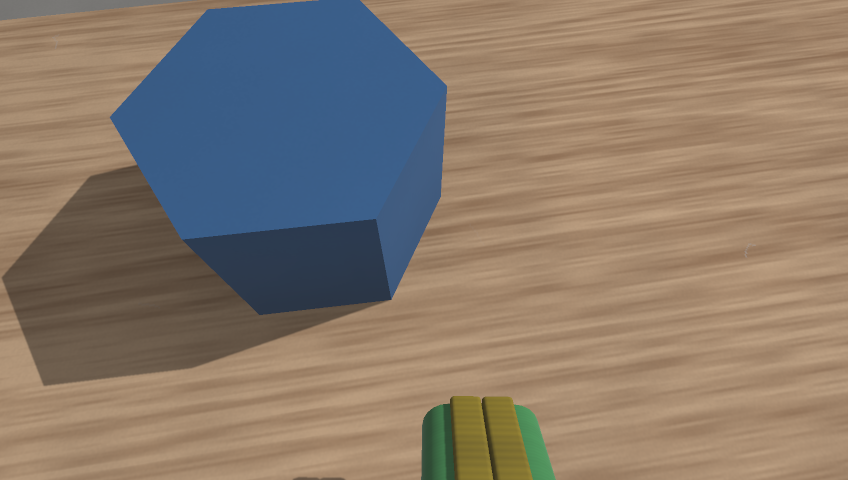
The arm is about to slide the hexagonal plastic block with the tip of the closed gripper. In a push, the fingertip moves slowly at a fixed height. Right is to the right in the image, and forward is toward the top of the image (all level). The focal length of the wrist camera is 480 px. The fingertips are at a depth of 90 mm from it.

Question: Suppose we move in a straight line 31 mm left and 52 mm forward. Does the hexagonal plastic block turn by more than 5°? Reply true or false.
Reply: false

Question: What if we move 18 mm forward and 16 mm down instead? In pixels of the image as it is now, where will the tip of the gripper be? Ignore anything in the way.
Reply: [467, 369]
